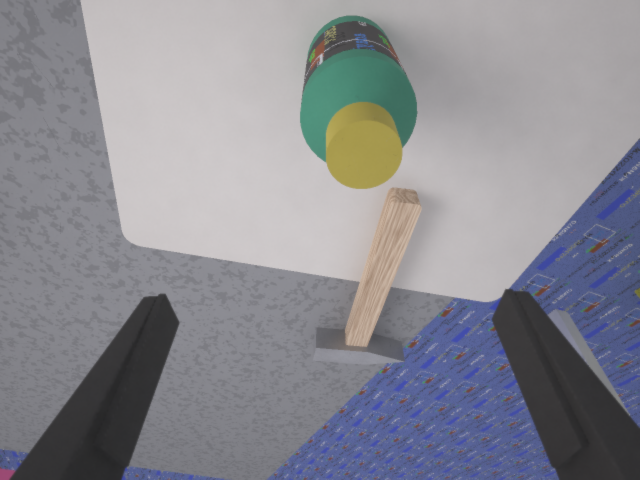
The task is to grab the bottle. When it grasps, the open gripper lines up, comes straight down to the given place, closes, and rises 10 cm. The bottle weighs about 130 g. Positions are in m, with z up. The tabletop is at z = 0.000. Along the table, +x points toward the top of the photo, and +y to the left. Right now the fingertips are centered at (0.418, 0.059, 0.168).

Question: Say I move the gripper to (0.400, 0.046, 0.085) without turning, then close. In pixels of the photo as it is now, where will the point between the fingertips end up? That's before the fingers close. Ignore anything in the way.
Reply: (357, 190)

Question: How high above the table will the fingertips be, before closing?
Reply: 0.085 m

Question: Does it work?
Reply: No.
